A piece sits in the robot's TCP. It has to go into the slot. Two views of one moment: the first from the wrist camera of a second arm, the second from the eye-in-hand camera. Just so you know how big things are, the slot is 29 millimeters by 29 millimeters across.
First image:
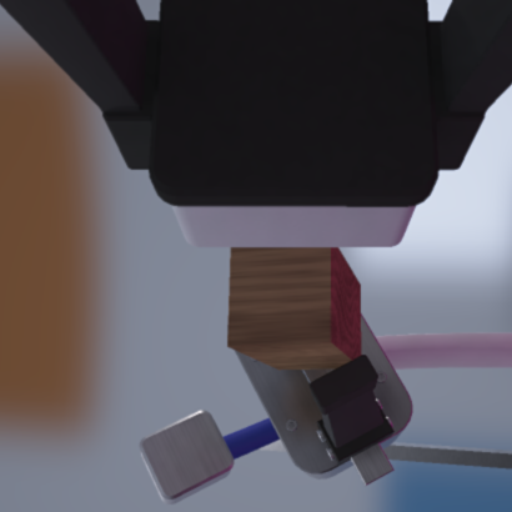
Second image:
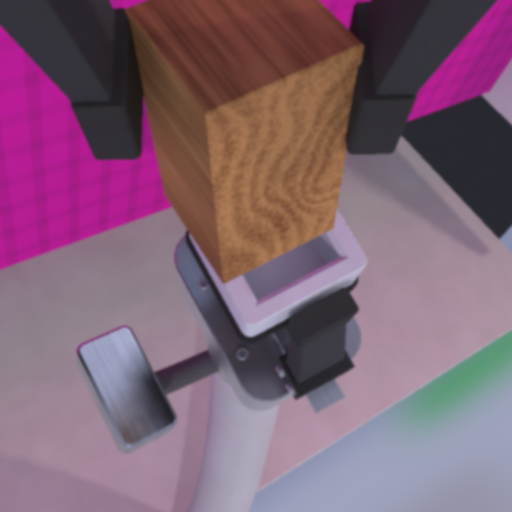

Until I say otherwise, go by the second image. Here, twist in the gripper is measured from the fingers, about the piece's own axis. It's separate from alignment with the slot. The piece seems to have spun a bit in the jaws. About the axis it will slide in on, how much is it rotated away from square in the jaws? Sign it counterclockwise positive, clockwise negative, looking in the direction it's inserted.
29°
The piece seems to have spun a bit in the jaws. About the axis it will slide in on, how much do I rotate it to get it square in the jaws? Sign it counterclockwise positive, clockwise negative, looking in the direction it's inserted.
-29°
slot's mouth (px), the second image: (276, 236)
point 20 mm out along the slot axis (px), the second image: (282, 211)
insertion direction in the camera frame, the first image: [0.00, -0.26, -0.97]
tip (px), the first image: (279, 291)
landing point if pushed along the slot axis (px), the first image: (273, 214)
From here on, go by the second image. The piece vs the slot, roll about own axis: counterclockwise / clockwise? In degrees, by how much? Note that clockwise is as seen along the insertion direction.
counterclockwise, 1°
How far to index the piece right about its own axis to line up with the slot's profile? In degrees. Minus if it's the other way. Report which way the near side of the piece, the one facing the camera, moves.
-1
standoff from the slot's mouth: 45 mm
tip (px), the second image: (247, 212)
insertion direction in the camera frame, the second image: [-0.01, 0.21, 0.98]
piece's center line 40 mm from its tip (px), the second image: (242, 72)
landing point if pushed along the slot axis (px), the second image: (242, 268)
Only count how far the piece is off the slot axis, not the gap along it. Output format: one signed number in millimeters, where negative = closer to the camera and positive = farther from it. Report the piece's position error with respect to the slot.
-12
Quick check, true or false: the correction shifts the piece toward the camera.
False
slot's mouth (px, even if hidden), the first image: (294, 150)
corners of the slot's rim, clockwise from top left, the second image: (211, 218), (294, 176), (341, 255), (257, 299)
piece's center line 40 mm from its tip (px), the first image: (313, 322)
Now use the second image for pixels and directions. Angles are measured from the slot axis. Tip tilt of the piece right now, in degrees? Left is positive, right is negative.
-6°
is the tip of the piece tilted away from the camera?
no
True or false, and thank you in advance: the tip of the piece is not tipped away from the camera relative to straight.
True
